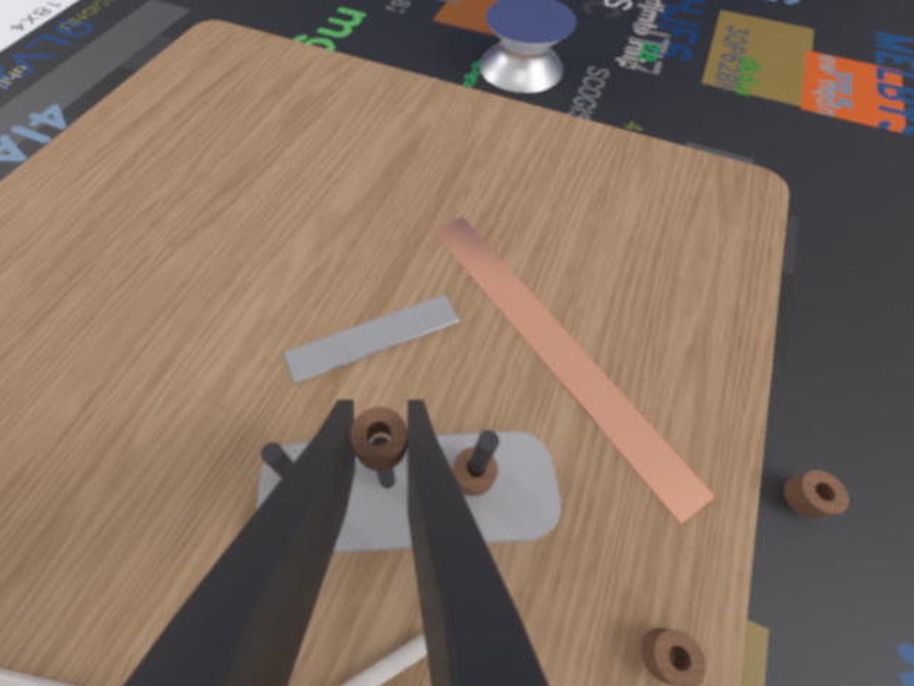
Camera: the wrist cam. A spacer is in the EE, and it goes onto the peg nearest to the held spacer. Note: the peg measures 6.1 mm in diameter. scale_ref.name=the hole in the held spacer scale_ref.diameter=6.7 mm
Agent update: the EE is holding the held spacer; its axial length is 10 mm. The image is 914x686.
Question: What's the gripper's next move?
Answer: It's lined up and straight, so slide it straight on.
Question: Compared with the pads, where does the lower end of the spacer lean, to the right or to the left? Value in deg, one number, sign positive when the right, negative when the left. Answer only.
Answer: 0
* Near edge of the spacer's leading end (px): (385, 471)
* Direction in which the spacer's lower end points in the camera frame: [0.00, 0.50, 0.86]
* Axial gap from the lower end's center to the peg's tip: 1.0 mm
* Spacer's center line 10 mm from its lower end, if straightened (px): (378, 433)
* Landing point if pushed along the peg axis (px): (381, 445)
